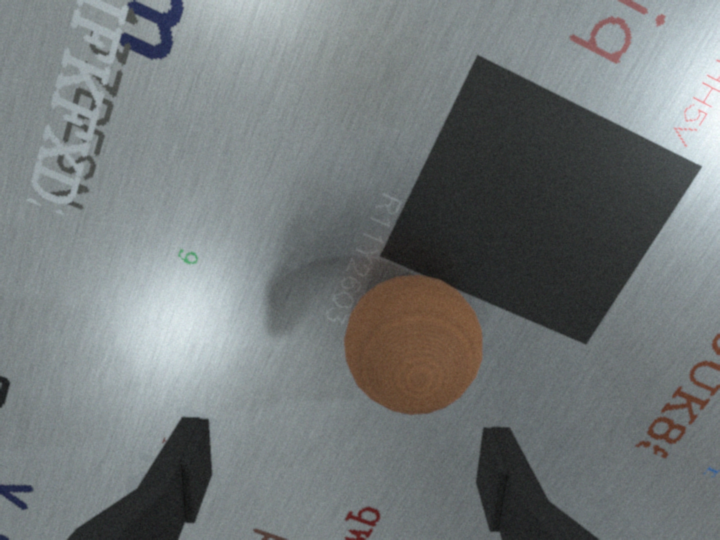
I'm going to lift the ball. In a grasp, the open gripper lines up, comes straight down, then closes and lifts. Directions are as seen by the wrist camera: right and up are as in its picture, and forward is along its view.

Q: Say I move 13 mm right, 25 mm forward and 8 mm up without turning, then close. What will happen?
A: It slips out as the fingers close.
